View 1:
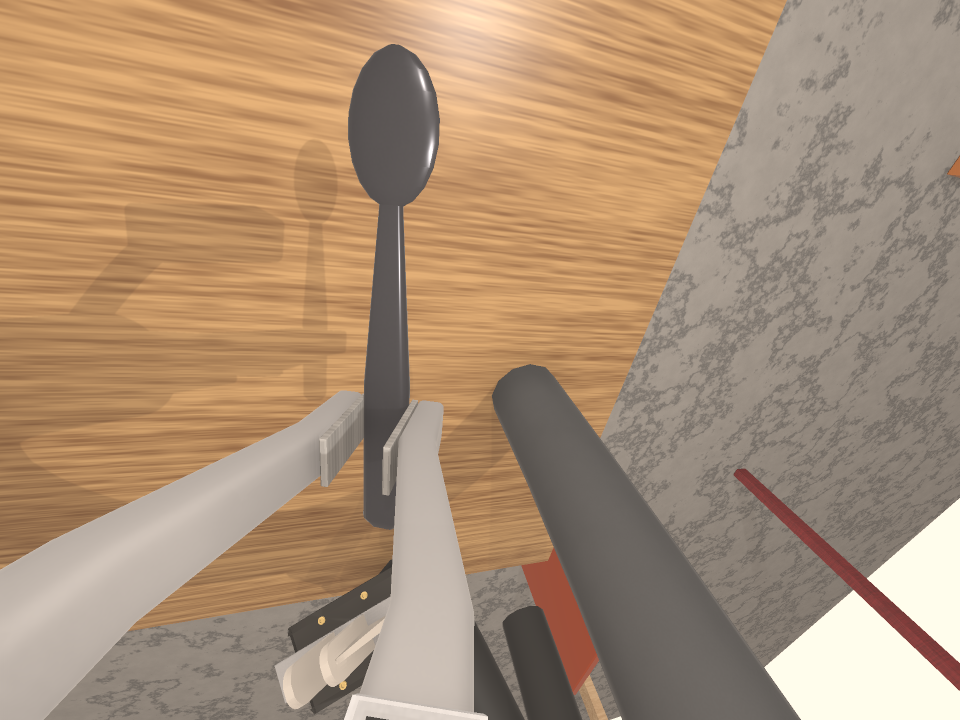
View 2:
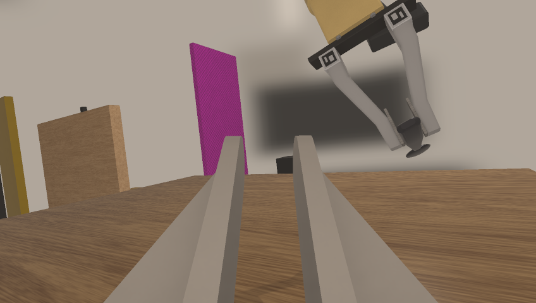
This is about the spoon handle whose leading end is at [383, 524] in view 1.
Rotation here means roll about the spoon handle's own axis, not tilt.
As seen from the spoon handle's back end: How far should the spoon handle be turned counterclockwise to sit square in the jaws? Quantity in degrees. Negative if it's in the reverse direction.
5
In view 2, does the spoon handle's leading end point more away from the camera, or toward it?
toward
